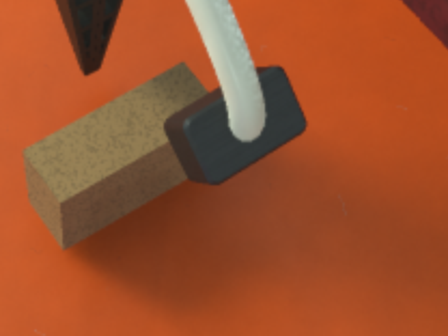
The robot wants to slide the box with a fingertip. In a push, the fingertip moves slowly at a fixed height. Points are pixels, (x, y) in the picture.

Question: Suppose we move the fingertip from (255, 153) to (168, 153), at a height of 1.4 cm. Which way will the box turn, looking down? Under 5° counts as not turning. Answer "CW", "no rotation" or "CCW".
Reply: CCW
